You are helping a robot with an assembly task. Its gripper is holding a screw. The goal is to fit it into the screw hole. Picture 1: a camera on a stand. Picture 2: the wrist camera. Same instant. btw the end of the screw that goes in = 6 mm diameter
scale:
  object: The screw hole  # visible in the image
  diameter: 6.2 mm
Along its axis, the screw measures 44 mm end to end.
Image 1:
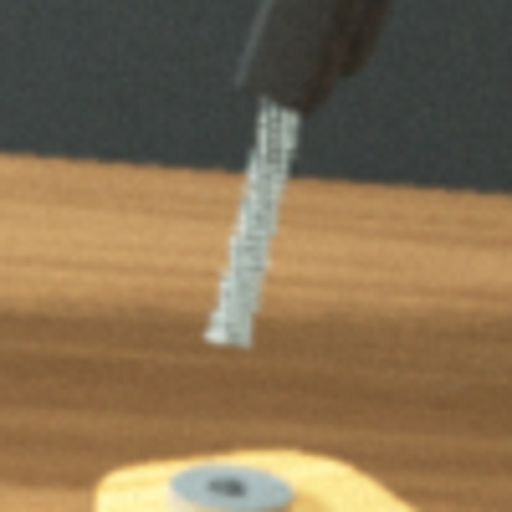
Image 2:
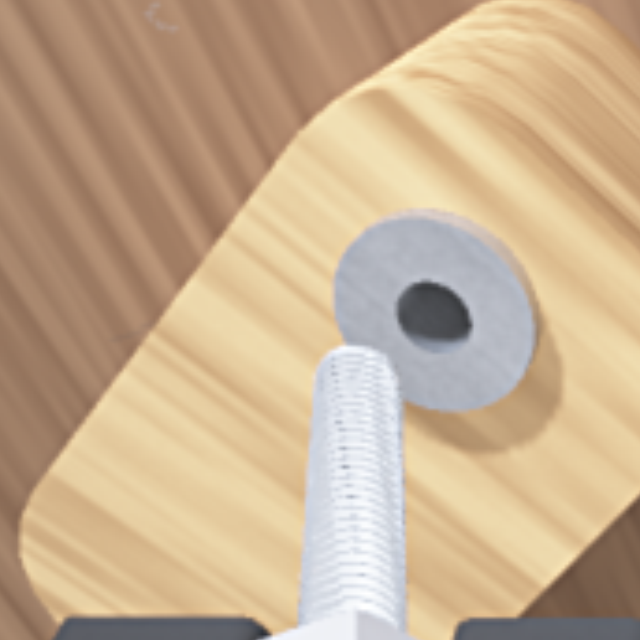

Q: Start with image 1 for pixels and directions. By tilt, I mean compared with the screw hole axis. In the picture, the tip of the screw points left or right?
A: left
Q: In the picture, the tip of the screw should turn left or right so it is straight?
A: right
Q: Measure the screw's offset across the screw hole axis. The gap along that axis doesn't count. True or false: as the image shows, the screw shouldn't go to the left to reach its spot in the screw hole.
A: True
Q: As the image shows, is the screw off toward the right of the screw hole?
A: No
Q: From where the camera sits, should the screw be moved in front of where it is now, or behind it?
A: in front
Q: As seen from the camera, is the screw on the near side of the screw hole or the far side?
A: far
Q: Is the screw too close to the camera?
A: No.
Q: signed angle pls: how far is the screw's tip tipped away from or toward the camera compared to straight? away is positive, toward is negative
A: -14.8°
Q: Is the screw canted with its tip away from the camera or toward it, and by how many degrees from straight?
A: Tip toward the camera, 14.8°
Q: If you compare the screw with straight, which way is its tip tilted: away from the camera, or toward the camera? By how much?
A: Toward the camera, 14.8 degrees
